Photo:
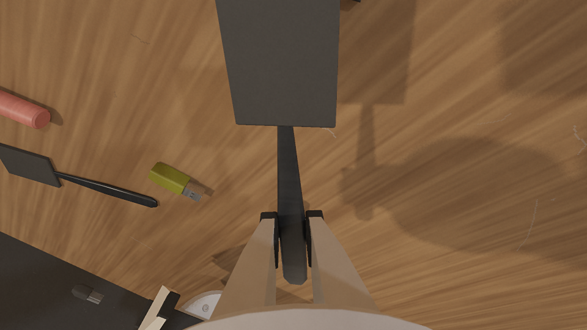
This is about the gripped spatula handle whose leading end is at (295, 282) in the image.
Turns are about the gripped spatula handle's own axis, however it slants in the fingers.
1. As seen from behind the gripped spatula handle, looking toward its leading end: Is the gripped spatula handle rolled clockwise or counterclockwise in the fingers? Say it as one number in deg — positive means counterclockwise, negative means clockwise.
-12

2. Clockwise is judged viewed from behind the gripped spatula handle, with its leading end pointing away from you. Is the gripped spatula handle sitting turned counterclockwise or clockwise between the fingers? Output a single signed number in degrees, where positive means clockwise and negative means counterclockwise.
12

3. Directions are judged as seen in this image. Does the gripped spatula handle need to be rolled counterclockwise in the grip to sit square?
Yes

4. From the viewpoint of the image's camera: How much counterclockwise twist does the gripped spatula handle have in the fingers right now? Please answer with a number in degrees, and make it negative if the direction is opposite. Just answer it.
-12

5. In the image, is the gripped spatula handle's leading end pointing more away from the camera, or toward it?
Away
